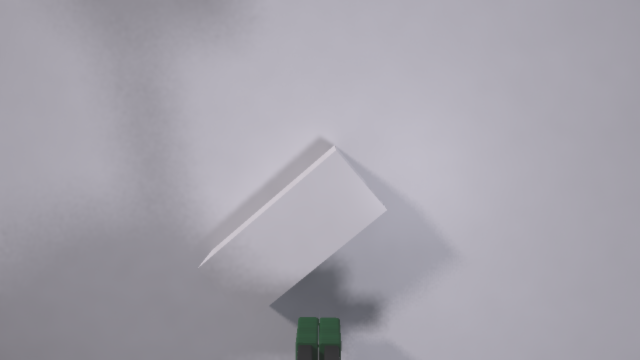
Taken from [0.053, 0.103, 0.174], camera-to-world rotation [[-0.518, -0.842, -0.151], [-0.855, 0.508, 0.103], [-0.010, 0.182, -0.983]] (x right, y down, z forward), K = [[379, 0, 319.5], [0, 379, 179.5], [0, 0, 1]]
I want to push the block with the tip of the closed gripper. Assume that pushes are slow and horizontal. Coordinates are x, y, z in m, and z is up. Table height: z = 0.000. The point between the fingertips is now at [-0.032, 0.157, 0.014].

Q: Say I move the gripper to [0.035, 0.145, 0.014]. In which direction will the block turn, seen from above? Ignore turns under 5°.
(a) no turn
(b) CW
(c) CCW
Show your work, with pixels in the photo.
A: The push goes from [318, 330] to [262, 195].
In the photo, it goes mostly up.
The center of mass is at [292, 231].
The push's line passes left of the center of mass.
Pushing up, left of the center of mass, turns it clockwise.
Answer: b
